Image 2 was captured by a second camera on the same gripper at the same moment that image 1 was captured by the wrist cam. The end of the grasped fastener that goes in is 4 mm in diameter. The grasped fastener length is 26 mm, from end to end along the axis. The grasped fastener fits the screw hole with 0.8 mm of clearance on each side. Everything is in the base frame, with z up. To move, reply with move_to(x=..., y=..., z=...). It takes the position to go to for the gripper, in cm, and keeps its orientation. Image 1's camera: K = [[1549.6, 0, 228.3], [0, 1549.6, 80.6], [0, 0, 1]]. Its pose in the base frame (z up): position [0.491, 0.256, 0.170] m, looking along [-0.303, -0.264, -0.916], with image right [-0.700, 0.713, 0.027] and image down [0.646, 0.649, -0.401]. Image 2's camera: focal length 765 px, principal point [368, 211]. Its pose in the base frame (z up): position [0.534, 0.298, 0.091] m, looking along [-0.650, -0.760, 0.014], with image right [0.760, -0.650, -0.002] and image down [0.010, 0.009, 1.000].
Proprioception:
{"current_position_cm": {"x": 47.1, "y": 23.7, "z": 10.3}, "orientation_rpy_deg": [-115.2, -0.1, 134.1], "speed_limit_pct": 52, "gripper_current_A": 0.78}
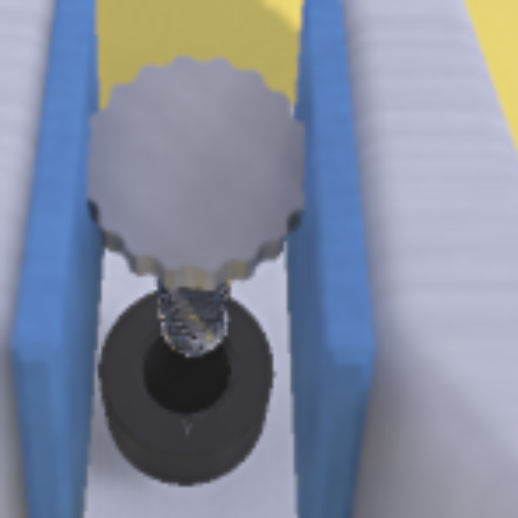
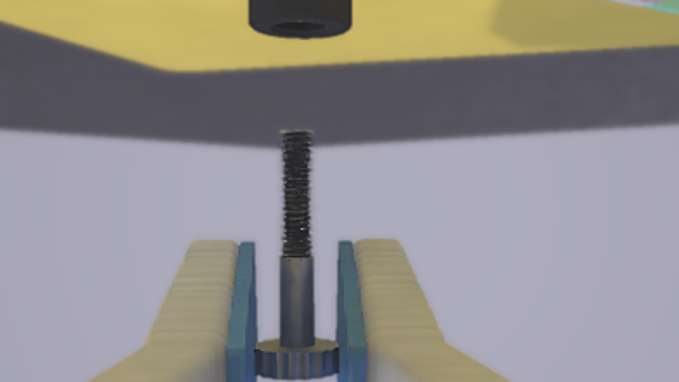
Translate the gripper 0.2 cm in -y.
move_to(x=47.1, y=23.5, z=10.3)
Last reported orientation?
[-115.2, -0.1, 134.1]
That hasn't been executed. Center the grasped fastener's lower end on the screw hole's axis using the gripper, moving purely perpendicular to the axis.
move_to(x=47.1, y=23.7, z=10.3)
